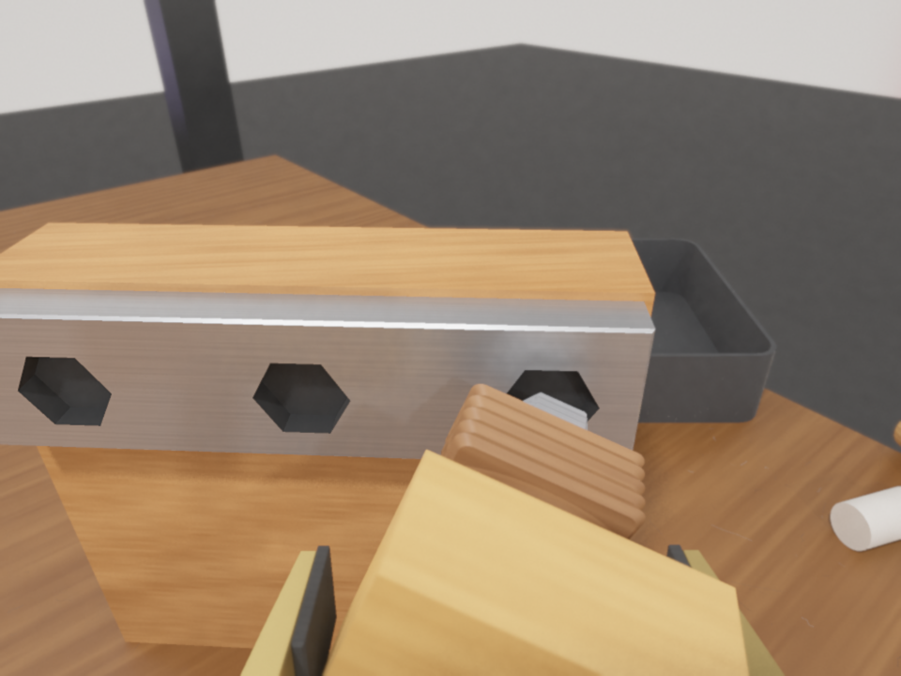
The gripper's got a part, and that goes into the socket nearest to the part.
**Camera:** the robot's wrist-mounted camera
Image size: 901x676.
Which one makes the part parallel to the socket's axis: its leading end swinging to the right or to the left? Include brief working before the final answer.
Leading end at x=544, y=430
50 mm back along its center line: x=511, y=621
If it were straight, that would be at x=564, y=626
The difference has a component of 52.4 px to the left
At about 6.03 px/mm, that's 52.4 / 6.03 = 8.7 mm
Its back end leans asin(8.7 / 50) = 10° that way, so its leading end points to the right
Answer: Left
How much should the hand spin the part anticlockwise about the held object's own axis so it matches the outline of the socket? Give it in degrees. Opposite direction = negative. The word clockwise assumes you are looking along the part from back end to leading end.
21
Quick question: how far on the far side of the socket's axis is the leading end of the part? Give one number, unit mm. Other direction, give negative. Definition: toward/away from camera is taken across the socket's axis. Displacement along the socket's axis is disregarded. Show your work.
Leading end at x=544, y=430, socket at x=548, y=406
Gap along the axis ≈ 11.4 mm
Pushed straight in, it lands at x=541, y=400
Its miss has a component of 7.1 px nearer to the camera
Scale that way ≈ 3.22 px/mm
Offset = 7.1 / 3.22 = 2.2 mm
Answer: -2.2
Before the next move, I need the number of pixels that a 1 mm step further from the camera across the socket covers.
3.2
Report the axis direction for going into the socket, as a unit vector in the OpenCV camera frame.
[0.06, -0.53, 0.85]
